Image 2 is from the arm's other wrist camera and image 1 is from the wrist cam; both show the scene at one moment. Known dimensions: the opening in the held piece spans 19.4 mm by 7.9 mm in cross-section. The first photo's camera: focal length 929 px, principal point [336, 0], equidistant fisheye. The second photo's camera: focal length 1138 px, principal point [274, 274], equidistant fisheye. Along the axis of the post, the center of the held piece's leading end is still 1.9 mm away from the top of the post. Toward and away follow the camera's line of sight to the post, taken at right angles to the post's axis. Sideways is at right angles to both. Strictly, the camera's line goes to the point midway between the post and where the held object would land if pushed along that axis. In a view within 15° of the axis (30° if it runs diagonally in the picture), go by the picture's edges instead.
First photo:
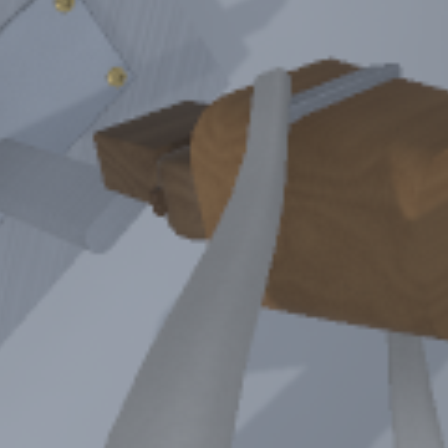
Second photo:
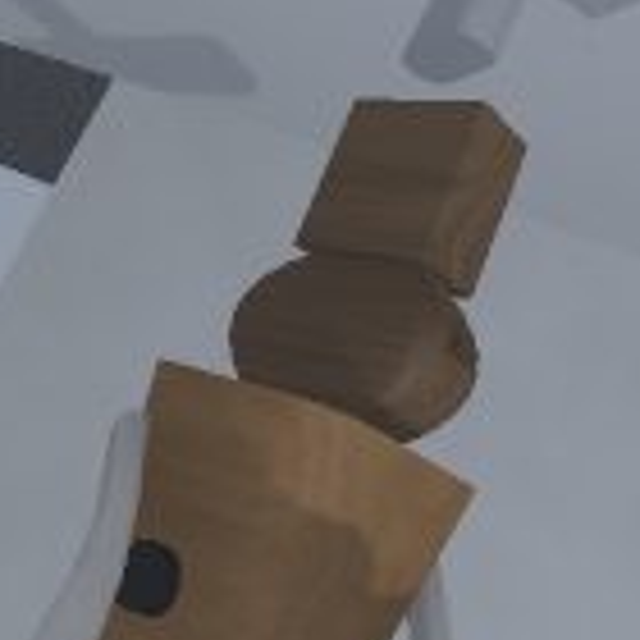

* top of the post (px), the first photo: [119, 215]
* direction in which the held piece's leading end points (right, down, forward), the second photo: [0.39, -0.90, 0.22]
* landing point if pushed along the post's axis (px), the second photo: [445, 110]
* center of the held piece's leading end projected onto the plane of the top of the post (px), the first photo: [142, 142]
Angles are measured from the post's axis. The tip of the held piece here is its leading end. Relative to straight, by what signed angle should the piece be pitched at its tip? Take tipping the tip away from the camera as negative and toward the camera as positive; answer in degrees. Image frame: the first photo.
+4°
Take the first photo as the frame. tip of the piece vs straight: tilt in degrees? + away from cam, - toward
+4°
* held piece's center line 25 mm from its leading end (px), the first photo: [220, 162]
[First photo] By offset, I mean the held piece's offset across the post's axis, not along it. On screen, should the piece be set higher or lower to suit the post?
lower
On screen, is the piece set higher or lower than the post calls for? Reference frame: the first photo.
higher
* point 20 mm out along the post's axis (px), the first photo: [180, 236]
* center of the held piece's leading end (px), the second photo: [439, 121]
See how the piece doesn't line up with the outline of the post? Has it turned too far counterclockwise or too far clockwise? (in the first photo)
clockwise
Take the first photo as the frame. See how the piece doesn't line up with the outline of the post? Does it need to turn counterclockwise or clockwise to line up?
counterclockwise
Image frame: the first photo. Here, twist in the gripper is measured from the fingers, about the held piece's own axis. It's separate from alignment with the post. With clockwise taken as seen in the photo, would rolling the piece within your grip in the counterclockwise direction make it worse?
No
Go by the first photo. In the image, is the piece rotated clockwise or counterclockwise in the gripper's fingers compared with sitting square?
clockwise
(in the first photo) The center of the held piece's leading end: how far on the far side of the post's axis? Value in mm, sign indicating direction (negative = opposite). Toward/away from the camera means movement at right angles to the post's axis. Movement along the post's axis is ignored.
1
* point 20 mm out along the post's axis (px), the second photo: [379, 197]
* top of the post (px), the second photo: [446, 59]
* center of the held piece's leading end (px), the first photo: [147, 143]
